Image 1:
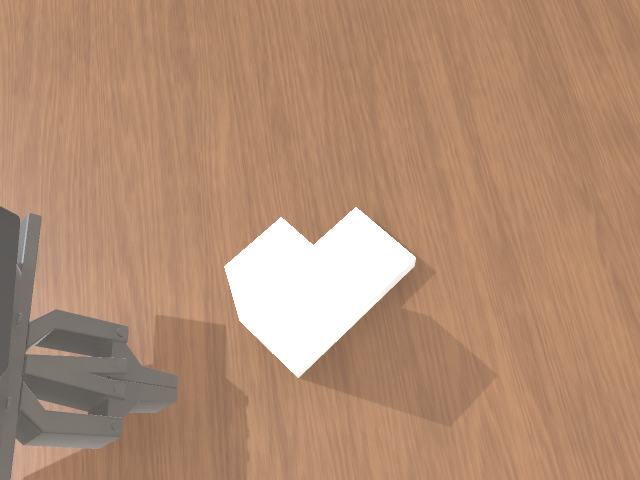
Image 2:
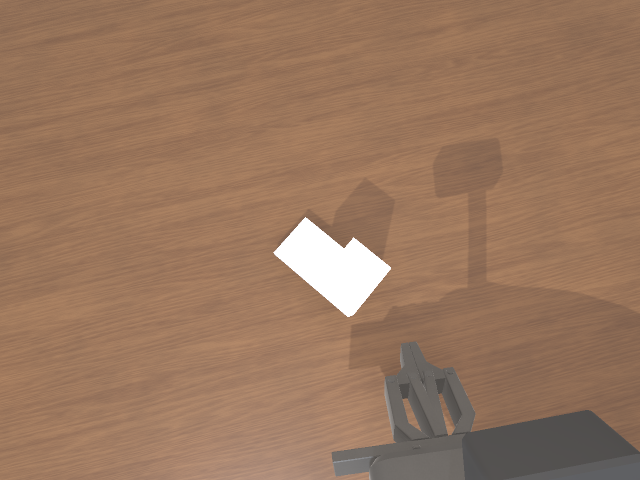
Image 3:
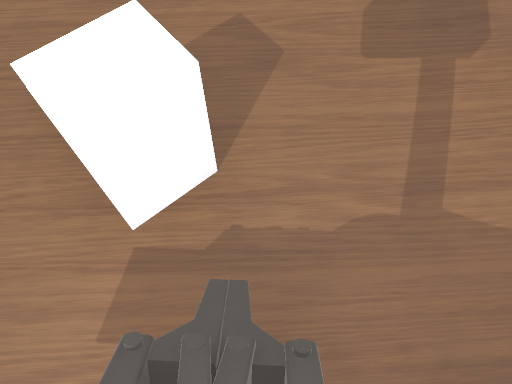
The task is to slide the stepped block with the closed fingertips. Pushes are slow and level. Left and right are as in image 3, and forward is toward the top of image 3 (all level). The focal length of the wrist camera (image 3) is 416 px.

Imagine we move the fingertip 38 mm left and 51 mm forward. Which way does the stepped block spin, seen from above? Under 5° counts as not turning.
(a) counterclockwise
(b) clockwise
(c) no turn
b
